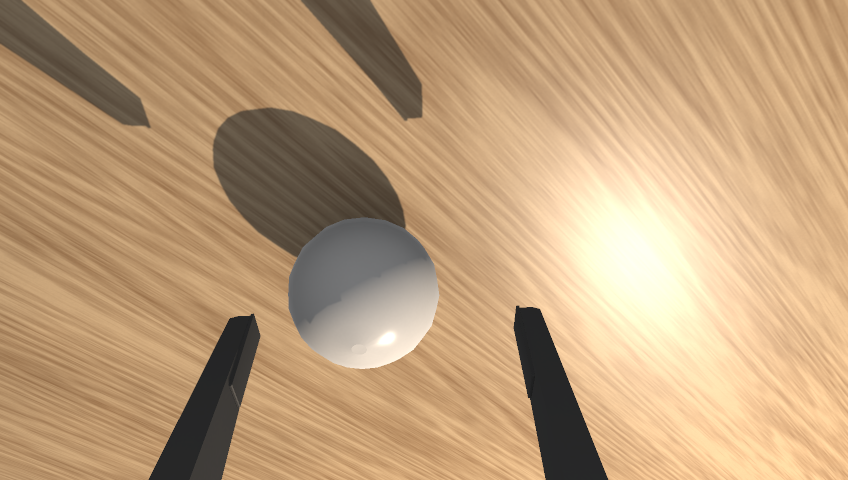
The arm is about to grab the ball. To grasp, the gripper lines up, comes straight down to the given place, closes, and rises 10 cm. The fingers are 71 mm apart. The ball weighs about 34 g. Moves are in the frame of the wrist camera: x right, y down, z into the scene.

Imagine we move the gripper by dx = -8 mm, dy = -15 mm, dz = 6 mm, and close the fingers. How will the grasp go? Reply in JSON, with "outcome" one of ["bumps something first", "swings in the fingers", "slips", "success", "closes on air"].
{"outcome": "slips"}
